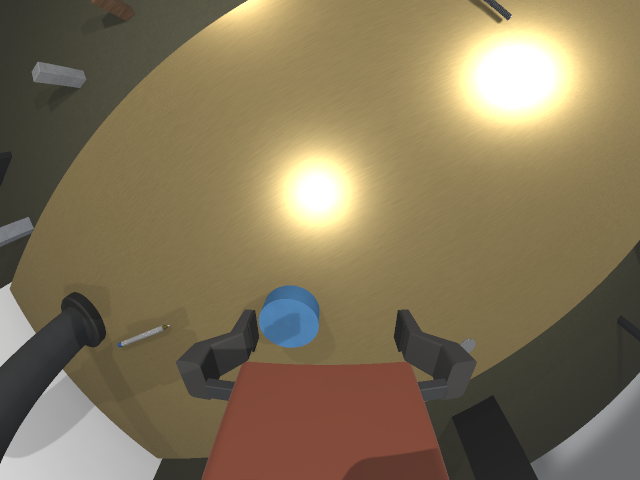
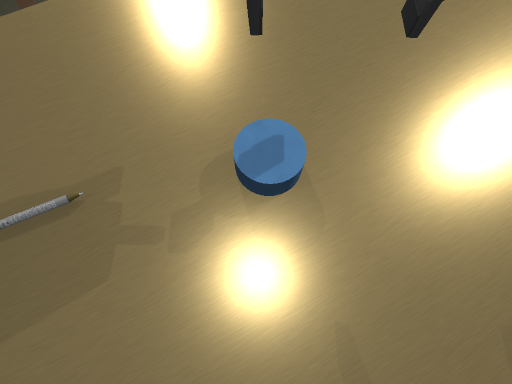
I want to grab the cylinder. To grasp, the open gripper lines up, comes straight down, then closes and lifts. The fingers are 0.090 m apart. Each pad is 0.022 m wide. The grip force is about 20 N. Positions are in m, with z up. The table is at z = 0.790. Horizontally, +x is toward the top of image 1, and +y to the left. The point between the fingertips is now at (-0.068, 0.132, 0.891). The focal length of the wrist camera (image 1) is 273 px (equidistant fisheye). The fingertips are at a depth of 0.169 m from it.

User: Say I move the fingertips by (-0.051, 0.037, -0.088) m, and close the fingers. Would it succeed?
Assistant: Yes

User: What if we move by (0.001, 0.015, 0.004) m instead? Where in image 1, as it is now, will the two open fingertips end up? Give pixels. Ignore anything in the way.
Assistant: (233, 324) and (373, 326)

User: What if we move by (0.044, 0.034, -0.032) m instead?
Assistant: (217, 244) and (343, 244)
